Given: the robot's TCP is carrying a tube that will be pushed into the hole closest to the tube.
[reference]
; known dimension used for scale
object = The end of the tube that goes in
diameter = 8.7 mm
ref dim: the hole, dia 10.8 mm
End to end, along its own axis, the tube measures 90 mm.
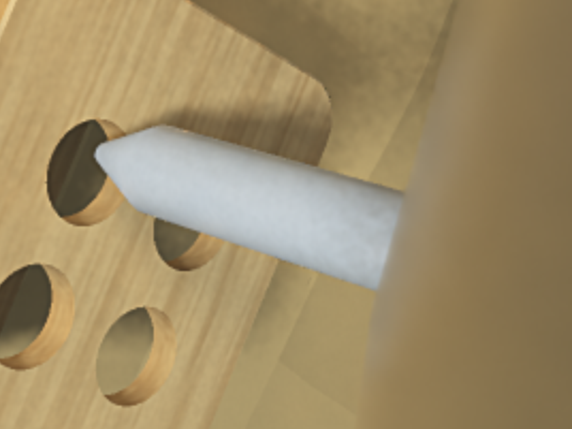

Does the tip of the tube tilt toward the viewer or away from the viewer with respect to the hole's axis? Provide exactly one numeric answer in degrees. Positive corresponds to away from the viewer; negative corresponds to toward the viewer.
-3
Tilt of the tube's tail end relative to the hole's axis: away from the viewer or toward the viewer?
Away
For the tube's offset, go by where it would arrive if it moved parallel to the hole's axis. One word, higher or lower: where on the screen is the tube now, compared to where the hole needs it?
higher
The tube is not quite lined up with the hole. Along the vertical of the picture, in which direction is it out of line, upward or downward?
Upward
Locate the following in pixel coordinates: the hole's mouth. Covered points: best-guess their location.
(91, 172)
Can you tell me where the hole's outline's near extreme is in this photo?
(50, 159)
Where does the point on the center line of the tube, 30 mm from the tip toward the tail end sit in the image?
(330, 223)
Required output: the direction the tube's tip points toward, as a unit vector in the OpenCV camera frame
[-0.70, -0.23, 0.68]
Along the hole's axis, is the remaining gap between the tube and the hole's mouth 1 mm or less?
Yes
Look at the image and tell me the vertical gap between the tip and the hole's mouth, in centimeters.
0.0 cm
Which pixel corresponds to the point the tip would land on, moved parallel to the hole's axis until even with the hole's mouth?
(102, 152)
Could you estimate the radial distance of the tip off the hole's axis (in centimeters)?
0.2 cm
